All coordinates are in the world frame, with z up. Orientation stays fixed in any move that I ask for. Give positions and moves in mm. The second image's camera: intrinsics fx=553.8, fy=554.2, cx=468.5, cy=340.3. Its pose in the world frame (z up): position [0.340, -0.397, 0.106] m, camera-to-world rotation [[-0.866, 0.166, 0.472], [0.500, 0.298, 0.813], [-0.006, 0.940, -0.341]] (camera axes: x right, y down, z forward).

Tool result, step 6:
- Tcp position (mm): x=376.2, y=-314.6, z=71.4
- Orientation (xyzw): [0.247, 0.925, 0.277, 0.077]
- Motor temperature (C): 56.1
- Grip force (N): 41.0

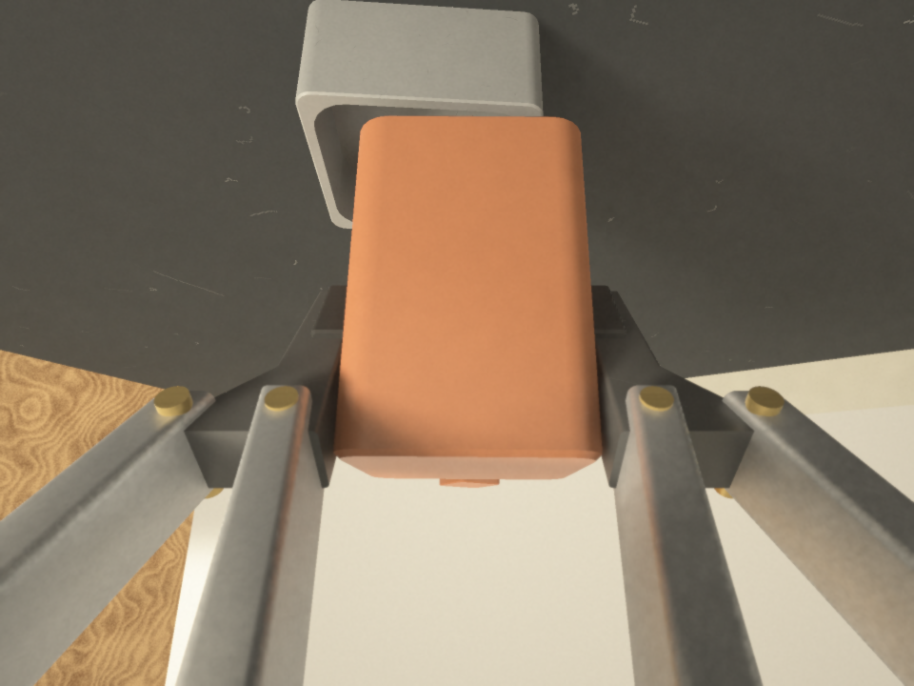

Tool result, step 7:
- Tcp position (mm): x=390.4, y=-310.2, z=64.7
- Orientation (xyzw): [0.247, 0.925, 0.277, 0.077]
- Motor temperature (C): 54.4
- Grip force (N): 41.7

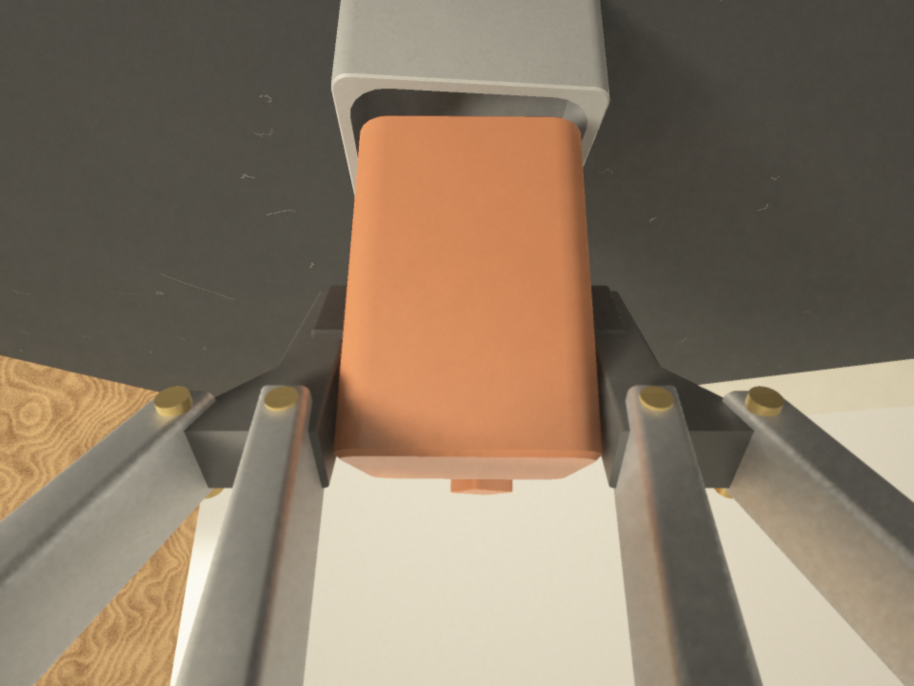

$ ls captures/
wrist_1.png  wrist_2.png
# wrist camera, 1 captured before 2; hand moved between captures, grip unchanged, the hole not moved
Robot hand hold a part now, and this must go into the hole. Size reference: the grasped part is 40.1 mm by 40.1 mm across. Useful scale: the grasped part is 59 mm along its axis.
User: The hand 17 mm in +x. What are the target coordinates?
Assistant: x=407.4, y=-310.2, z=64.7

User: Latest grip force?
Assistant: 41.7 N

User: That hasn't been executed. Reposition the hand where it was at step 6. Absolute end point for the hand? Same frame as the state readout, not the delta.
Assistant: x=376.2, y=-314.6, z=71.4

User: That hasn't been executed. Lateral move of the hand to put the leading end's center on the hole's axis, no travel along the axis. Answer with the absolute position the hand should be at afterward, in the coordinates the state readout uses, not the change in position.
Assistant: x=391.3, y=-310.8, z=64.7
